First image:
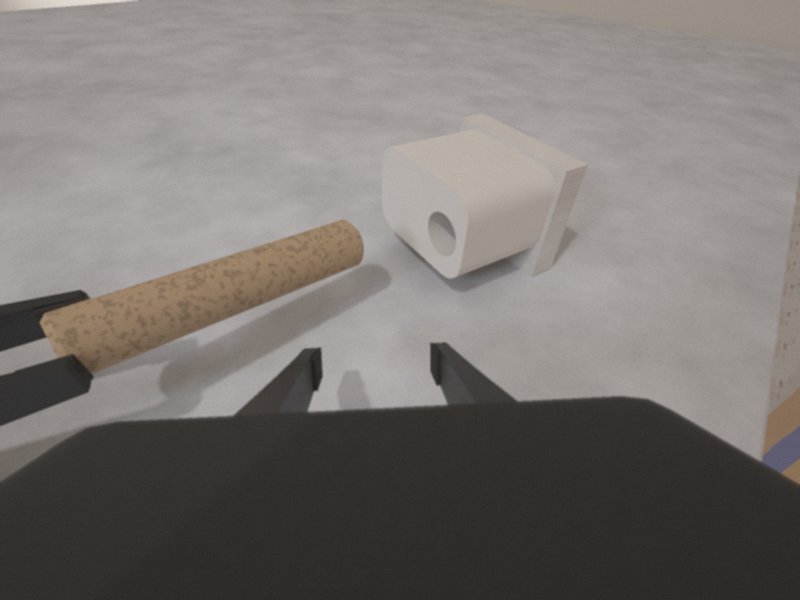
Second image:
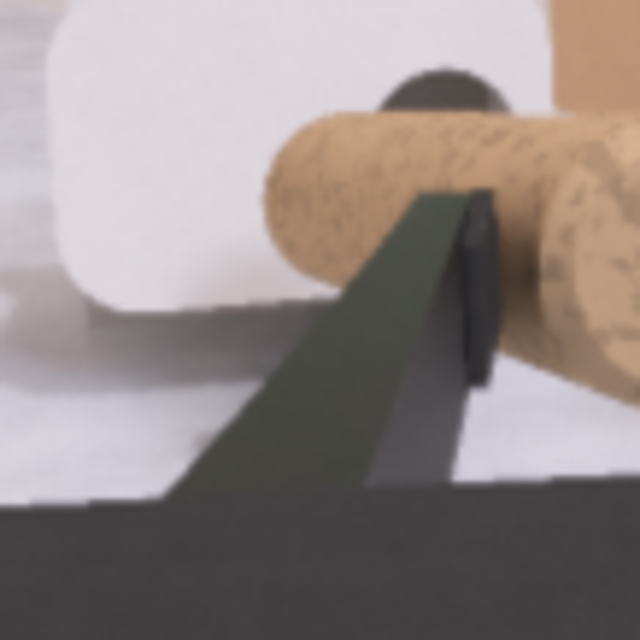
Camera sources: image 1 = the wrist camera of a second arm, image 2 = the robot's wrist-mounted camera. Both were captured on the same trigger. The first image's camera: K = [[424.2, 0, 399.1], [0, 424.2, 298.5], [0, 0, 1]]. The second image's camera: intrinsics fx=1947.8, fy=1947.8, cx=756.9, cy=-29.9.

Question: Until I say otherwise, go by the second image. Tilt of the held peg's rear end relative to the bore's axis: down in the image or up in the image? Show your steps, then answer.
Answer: Tip at (347, 197)
50 mm back along its center line: (455, 219)
If it were straight, that would be at (360, 280)
The difference has a component of 54.3 px up in the image
At about 9.83 px/mm, that's 54.3 / 9.83 = 5.5 mm
Its rear end leans asin(5.5 / 50) = 6° that way, so its tip points down in the image
=> Up
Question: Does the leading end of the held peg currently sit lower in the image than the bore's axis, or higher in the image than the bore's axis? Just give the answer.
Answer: Lower
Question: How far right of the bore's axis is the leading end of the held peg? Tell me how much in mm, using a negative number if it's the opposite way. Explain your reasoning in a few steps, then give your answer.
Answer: Tip at (347, 197), bore at (444, 142)
Gap along the axis ≈ 40.0 mm
Pushed straight in, it lands at (340, 152)
Its miss has a component of 104.5 px left
Scale that way ≈ 6.97 px/mm
Offset = 104.5 / 6.97 = 15.0 mm
=> -15.0
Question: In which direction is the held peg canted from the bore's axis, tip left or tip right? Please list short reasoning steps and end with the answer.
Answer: Tip at (347, 197)
50 mm back along its center line: (455, 219)
If it were straight, that would be at (360, 280)
The difference has a component of 96.9 px right
At about 10.07 px/mm, that's 96.9 / 10.07 = 9.6 mm
Its rear end leans asin(9.6 / 50) = 11° that way, so its tip points left
=> Left
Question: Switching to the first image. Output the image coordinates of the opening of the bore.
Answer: (441, 234)
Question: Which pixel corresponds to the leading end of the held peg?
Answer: (351, 242)
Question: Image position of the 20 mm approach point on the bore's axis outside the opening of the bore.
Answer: (406, 246)
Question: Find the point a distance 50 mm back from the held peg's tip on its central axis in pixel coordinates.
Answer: (249, 278)
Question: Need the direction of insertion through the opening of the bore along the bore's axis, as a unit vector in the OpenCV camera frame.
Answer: [0.84, -0.33, 0.43]
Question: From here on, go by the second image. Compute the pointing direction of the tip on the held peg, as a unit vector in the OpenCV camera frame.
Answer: [-0.41, 0.06, 0.91]
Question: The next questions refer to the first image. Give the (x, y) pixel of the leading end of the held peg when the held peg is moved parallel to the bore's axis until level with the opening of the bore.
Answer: (423, 219)
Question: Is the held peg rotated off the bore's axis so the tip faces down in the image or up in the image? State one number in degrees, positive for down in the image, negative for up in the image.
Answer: -3
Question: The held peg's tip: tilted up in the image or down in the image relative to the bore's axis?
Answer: Up
